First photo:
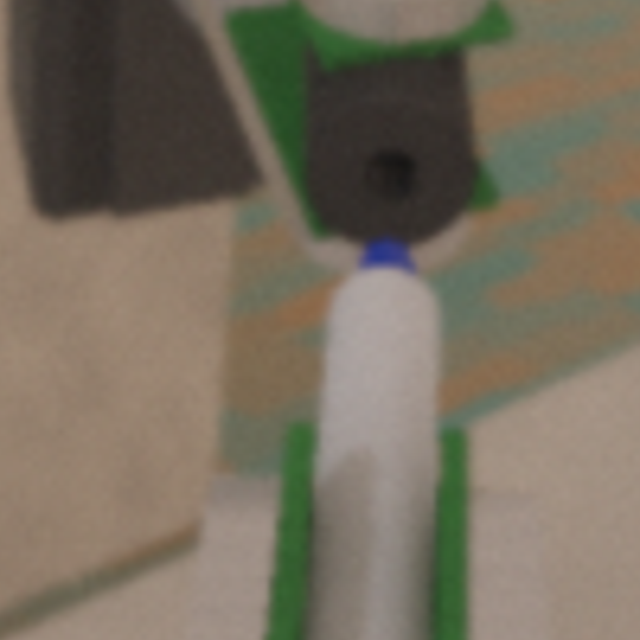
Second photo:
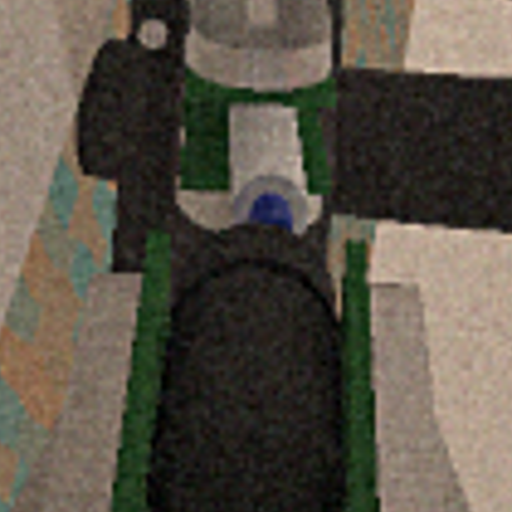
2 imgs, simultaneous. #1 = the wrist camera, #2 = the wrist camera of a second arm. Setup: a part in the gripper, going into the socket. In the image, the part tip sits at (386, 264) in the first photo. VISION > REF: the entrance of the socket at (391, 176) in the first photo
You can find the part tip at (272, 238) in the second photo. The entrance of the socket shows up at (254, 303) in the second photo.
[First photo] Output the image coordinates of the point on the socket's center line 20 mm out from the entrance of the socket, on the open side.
(400, 361)
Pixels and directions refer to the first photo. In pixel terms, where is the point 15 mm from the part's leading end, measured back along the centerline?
(378, 431)
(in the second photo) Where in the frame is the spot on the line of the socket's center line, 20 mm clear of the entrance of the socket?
(260, 185)
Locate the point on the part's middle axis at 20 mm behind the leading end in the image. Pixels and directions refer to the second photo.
(264, 149)
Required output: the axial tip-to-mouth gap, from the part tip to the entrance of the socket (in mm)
11.9
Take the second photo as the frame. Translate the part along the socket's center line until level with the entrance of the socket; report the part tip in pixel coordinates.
(270, 313)
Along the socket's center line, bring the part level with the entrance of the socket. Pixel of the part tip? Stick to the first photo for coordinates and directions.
(382, 161)
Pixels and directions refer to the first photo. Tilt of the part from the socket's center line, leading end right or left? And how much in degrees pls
4 deg right
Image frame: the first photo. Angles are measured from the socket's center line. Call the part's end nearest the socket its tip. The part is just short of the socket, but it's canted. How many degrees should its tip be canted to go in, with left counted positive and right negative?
+4°
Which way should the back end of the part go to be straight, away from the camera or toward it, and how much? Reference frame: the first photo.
Toward the camera, 3 degrees.
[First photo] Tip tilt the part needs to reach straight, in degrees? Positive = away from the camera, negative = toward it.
+3°
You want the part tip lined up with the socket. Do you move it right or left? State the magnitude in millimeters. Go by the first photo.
0.7 mm right
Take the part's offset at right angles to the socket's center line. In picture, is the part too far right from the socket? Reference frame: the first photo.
No
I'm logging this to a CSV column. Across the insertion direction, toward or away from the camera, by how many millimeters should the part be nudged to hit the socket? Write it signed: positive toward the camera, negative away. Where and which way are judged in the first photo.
-1.5
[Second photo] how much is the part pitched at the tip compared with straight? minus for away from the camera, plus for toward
+4°
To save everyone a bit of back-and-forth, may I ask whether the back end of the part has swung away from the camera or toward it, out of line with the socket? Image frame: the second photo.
Away
